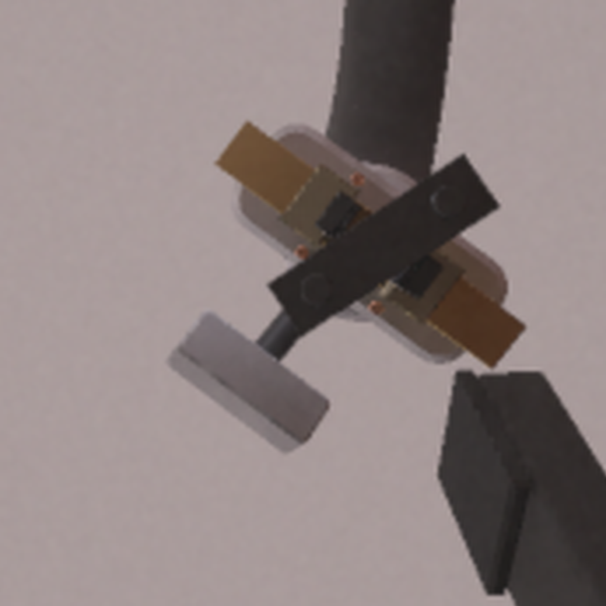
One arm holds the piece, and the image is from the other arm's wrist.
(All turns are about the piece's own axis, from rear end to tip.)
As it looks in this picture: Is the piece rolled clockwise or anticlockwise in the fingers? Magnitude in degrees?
19.2° clockwise

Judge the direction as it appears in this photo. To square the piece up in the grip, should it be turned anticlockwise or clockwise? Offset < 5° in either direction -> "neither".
anticlockwise

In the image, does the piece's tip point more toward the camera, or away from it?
toward

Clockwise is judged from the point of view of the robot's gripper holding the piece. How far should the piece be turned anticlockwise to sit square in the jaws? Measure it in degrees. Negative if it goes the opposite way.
-19.2

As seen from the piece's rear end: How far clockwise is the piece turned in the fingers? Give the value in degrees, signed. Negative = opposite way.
-19.2
